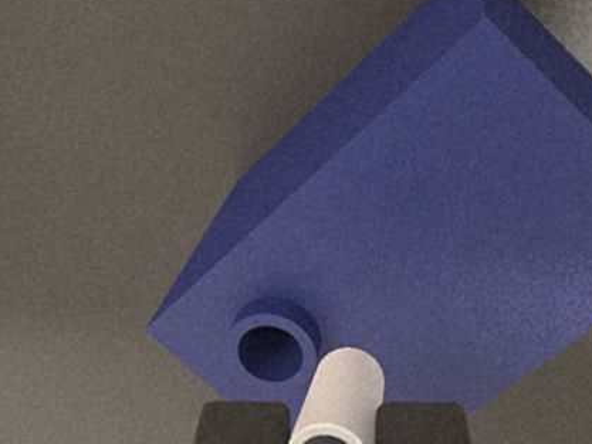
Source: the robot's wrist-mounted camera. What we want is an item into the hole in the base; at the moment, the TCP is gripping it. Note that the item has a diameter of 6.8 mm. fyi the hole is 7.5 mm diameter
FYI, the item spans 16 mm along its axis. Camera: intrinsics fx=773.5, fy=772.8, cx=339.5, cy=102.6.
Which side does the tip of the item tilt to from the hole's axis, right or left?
right
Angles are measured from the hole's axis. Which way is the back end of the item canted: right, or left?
It's canted left.
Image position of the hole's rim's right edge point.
[302, 363]
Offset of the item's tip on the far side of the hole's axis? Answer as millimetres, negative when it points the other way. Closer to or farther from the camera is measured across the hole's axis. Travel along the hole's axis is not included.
-6
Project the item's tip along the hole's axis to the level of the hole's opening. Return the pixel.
[359, 328]
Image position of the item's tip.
[349, 381]
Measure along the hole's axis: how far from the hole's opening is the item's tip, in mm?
9 mm
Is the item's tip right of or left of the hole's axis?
right
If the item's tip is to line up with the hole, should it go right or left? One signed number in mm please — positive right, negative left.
-9
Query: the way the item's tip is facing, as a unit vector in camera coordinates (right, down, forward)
[0.13, -0.06, 0.99]
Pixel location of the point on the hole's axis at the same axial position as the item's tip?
[251, 408]
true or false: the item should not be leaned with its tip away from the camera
true
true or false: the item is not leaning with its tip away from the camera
false
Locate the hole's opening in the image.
[270, 354]
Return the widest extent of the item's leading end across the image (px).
70
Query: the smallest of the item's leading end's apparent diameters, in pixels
66
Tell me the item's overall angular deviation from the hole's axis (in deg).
15
